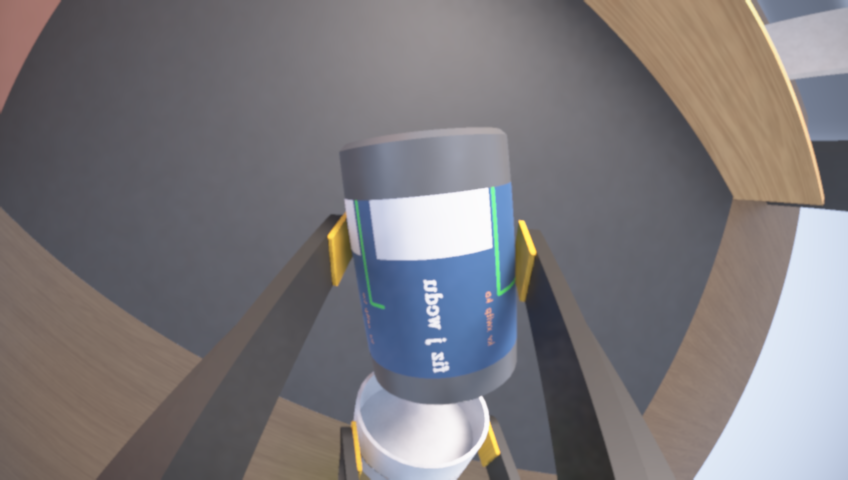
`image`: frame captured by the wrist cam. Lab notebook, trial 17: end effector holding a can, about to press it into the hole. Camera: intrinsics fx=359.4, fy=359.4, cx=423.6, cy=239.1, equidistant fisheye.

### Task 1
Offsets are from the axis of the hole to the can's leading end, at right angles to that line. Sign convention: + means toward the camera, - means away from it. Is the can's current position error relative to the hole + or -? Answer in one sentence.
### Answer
The error is -.

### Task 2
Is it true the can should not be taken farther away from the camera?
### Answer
Yes

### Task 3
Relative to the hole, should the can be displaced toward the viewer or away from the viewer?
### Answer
Toward the viewer

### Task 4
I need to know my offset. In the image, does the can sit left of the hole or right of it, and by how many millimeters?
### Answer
Right of it, 1 mm

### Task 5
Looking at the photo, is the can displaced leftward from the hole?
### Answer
No

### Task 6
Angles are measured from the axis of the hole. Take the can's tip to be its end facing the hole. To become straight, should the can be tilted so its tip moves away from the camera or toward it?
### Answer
It should be tilted so its tip moves away from the camera.

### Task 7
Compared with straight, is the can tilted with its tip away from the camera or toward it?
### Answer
It's tilted with its tip toward the camera.

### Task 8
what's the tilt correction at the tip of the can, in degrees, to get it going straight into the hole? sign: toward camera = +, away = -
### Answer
-10°

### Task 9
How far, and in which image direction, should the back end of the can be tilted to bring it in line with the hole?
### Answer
22° to the right
